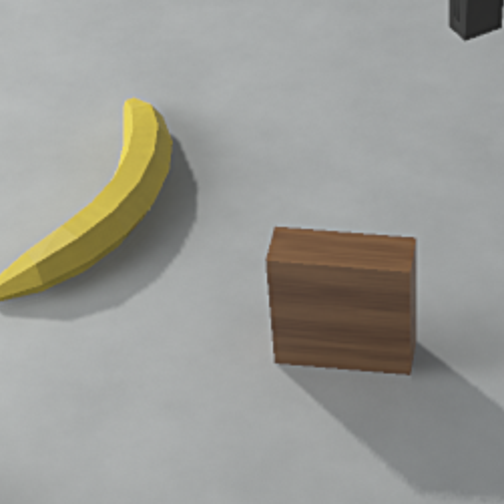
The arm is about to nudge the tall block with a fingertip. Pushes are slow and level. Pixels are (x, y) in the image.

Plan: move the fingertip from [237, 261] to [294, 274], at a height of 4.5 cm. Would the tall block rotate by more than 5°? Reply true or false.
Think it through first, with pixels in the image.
In the image, it goes mostly right.
The center of mass is at [343, 302]. Projected to the push's height, it's at [343, 286].
The push's line passes through the center of mass.
Pushing right, through the center of mass, slides it with almost no turn.
Answer: false
